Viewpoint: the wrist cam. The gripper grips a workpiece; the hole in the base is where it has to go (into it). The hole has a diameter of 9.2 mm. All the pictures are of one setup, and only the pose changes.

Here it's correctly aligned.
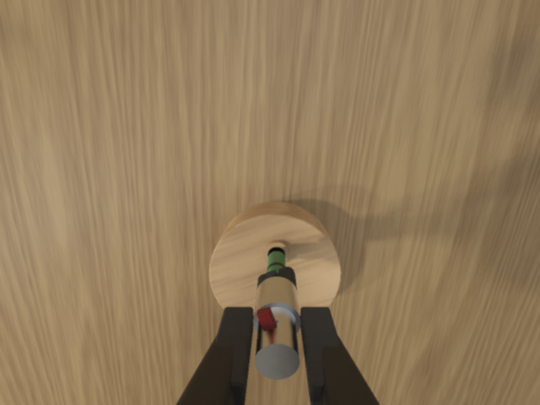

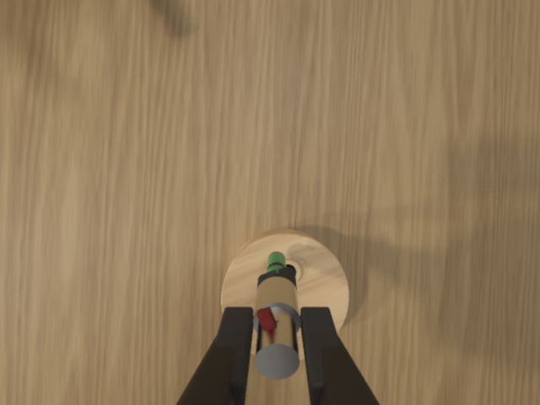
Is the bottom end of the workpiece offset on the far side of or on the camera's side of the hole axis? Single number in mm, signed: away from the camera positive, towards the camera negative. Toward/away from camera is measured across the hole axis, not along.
-11.9
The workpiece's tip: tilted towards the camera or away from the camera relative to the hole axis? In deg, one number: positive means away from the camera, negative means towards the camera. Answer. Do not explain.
-13
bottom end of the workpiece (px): (276, 258)
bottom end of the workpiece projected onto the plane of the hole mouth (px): (275, 254)
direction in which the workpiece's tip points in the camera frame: [0.01, -0.26, 0.96]
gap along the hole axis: 10.6 mm
